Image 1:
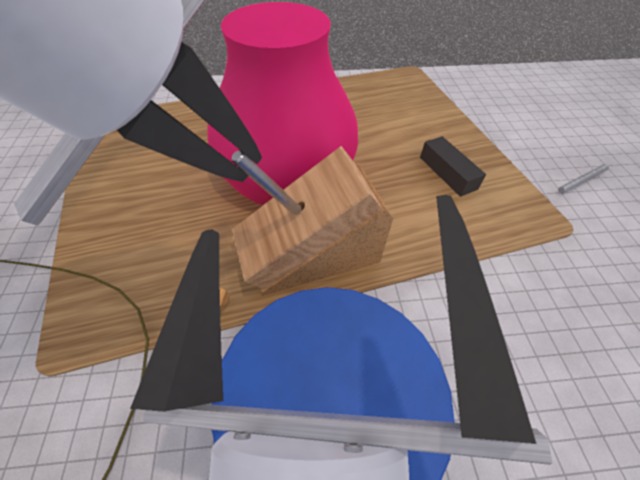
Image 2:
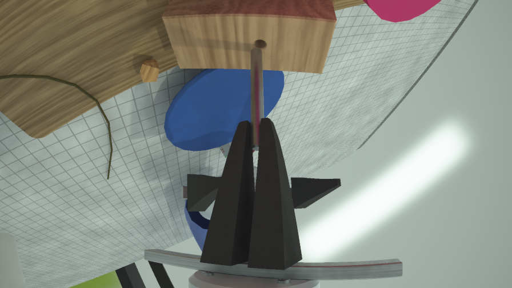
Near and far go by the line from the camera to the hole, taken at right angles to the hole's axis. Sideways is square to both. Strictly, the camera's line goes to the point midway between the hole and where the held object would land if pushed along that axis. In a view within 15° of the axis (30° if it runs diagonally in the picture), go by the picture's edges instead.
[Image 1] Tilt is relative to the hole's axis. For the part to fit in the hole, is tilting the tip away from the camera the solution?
No
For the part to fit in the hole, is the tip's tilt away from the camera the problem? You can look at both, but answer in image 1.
Yes
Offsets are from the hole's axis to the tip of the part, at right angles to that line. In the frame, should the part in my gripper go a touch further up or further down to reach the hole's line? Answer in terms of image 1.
up
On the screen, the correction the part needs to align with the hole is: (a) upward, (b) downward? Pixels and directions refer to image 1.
(a) upward
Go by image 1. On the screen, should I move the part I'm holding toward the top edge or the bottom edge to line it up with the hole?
top
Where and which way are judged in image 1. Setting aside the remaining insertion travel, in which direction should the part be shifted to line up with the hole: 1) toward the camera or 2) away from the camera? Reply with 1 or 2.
2
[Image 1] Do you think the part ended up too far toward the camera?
Yes
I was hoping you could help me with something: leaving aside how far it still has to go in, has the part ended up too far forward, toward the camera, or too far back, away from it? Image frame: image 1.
forward
